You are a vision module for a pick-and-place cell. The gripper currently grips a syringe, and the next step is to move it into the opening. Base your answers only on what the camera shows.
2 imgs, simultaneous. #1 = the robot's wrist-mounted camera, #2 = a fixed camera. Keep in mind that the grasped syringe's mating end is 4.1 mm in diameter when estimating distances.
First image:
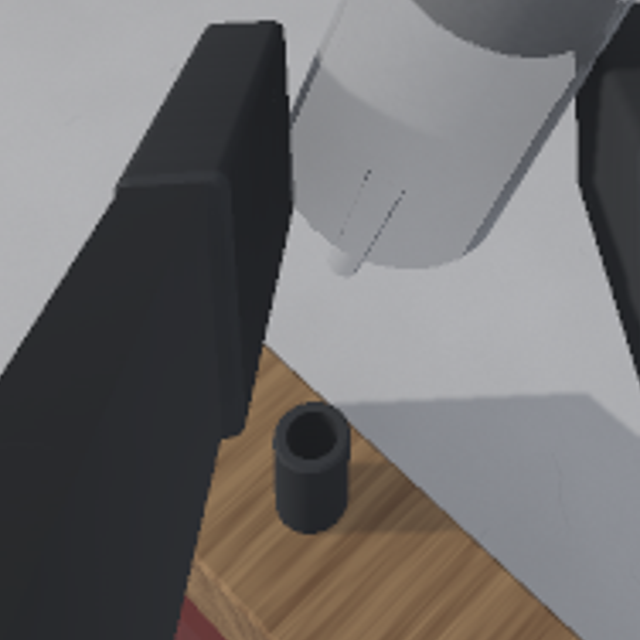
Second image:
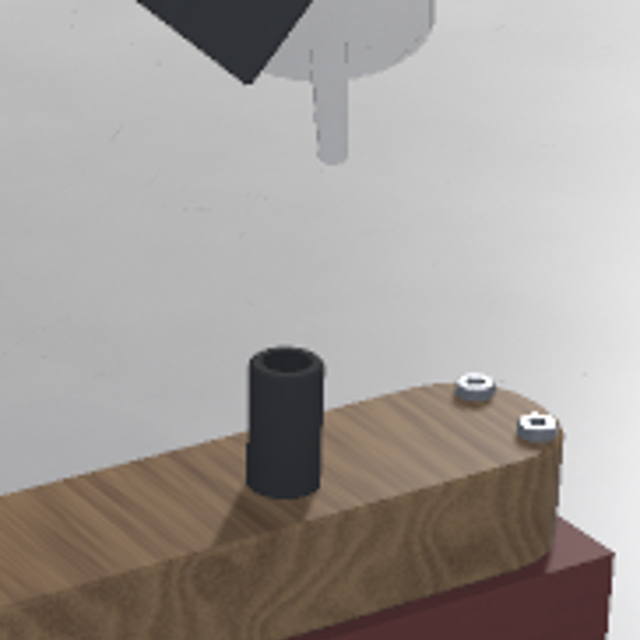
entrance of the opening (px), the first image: (312, 435)
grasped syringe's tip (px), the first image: (343, 263)
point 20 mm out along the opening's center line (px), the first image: (311, 338)
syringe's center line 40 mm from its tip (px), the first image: (474, 14)
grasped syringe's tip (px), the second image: (333, 155)
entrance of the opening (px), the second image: (286, 361)
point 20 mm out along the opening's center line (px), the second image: (291, 192)
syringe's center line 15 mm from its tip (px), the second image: (327, 36)
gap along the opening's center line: 26.0 mm
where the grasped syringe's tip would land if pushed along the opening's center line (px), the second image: (325, 377)
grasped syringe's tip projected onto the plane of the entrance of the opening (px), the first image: (340, 392)
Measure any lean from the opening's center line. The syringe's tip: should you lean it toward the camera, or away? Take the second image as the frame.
toward
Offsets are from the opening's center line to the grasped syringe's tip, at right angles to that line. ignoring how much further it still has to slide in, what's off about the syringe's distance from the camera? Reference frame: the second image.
it's too close
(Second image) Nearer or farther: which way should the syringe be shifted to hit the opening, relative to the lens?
Farther
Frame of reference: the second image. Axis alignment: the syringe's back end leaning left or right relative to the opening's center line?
left
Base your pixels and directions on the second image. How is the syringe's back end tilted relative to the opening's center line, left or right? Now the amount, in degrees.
left, 4°
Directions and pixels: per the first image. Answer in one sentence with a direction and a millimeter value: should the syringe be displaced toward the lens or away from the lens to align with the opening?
It should be displaced 4.9 mm toward the lens.
